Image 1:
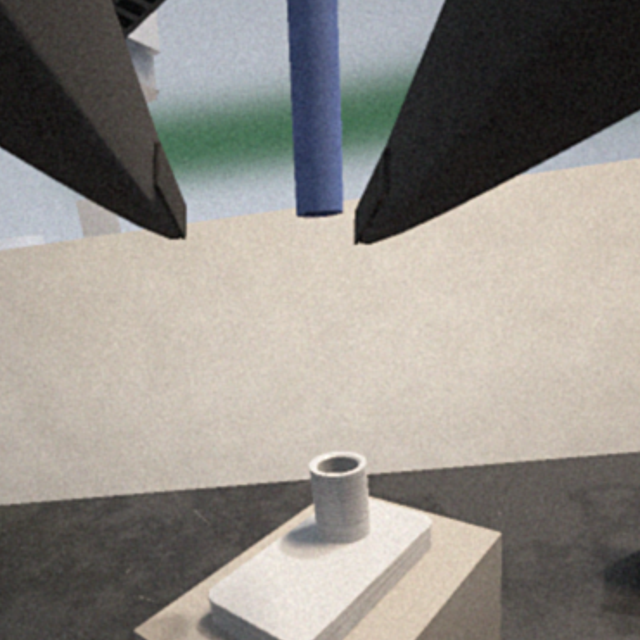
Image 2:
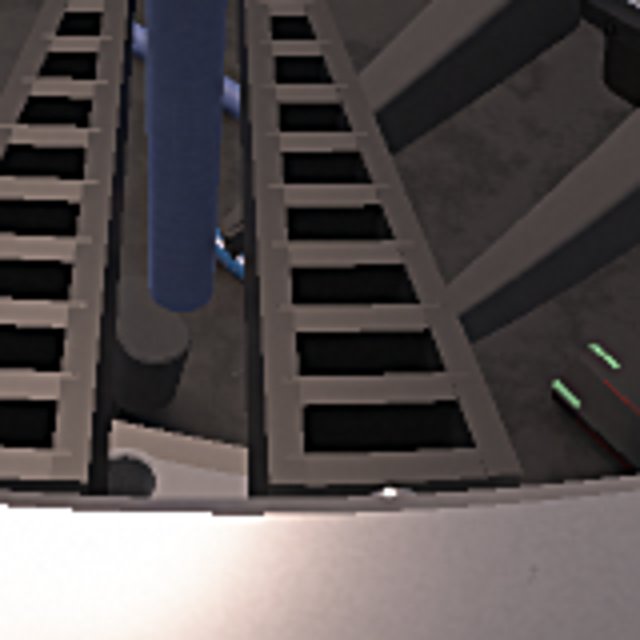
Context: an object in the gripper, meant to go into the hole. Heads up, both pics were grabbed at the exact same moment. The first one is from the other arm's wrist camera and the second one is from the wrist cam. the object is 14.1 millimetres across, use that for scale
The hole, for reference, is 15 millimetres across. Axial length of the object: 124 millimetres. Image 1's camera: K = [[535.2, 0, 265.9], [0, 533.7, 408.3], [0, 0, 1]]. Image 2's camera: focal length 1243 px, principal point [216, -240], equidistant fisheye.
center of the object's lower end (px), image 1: [319, 213]
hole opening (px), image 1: [337, 463]
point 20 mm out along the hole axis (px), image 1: [331, 409]
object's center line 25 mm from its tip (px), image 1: [316, 123]
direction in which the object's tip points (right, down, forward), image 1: [0.06, 0.98, 0.18]
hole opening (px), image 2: [128, 478]
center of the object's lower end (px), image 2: [181, 286]
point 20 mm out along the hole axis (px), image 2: [138, 441]
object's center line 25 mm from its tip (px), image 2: [182, 212]
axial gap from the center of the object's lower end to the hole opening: 82.3 mm
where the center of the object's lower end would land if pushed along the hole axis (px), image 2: [129, 470]
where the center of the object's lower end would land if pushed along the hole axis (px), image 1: [343, 464]

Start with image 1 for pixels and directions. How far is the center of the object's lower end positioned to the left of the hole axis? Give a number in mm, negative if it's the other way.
-2.2

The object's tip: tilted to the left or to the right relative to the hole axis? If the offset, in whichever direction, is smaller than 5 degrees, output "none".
none

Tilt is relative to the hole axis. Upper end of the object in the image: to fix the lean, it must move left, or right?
left

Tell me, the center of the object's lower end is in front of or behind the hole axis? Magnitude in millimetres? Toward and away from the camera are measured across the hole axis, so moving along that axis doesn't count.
1.6 mm in front

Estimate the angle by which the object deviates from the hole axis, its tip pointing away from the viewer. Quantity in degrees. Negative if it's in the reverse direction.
-8

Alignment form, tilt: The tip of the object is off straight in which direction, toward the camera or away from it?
The tip is off straight by 8° toward the camera.

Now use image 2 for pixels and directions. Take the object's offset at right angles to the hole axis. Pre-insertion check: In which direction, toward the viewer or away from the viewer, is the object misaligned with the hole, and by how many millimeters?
Away from the viewer, 2.7 mm

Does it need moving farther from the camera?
No.
